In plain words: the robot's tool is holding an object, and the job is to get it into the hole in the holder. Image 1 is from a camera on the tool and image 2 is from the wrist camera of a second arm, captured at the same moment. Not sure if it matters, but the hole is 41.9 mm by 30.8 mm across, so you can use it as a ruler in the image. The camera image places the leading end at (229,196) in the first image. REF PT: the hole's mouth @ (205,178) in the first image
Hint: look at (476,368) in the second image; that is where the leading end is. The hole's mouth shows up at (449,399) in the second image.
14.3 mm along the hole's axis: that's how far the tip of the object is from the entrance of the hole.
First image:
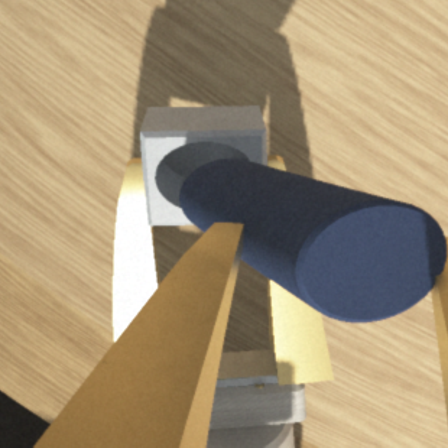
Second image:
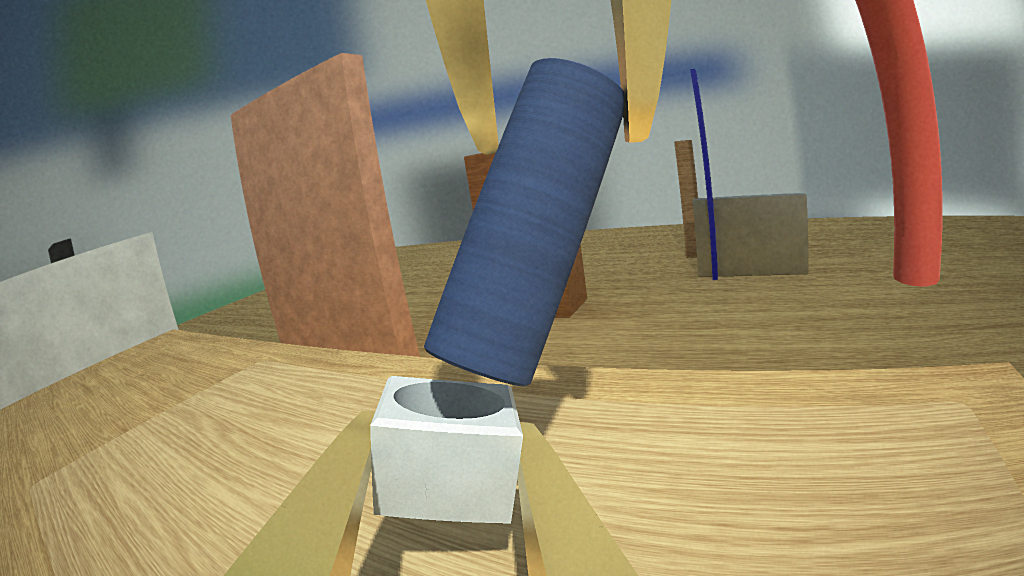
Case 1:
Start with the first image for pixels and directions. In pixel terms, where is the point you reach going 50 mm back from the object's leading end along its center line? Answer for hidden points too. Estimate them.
(275,217)
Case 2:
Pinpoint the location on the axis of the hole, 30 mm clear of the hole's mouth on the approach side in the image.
(206,206)
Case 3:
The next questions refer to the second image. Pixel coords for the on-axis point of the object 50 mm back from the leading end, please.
(523,237)
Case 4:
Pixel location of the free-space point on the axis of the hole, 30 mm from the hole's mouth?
(454,322)
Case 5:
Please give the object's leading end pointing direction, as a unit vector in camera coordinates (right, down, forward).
[-0.34, 0.94, -0.05]
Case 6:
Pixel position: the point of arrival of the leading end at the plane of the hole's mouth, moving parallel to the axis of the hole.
(473,403)
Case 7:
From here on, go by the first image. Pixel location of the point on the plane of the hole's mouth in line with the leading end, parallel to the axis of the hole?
(227,183)
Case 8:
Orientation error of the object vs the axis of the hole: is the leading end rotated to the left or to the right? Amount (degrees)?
left, 15°
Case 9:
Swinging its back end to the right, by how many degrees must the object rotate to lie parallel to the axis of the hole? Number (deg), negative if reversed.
-15
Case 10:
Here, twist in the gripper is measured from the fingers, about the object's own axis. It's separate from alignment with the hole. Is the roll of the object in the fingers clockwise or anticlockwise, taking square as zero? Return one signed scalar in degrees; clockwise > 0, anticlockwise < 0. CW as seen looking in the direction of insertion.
-6
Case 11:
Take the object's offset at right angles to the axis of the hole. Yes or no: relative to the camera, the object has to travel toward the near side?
Yes
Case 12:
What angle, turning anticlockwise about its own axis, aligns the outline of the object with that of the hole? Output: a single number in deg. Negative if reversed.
2
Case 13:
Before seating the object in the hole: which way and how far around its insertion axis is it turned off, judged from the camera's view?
clockwise 2°
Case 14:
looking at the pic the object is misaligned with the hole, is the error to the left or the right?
to the right
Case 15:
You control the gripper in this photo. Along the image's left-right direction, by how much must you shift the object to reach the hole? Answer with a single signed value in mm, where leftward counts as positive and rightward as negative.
+8.9 mm
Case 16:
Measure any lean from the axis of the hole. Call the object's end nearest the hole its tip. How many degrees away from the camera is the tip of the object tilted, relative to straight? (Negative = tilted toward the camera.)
12°
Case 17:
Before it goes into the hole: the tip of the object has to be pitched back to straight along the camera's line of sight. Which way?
Toward the lens
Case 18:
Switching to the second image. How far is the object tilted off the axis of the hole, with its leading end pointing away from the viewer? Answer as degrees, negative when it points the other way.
-13
